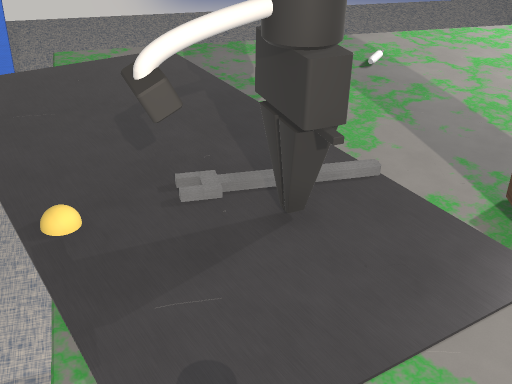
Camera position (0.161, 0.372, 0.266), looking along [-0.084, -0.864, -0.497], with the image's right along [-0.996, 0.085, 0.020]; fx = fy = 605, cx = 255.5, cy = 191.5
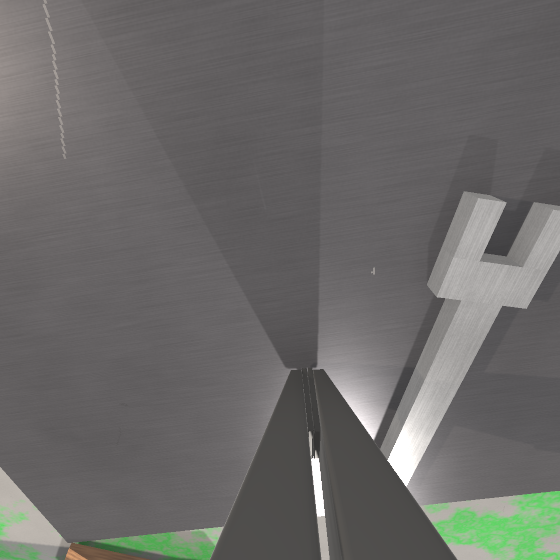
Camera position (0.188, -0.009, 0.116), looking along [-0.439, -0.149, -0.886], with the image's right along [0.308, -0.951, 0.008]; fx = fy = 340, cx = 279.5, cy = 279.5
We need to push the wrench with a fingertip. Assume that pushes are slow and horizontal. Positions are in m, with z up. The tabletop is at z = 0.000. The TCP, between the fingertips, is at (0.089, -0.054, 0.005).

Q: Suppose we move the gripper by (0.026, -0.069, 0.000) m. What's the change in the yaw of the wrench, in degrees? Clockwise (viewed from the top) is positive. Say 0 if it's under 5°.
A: 13

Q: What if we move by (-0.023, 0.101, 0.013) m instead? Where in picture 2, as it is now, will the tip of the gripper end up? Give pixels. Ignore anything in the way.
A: (44, 388)
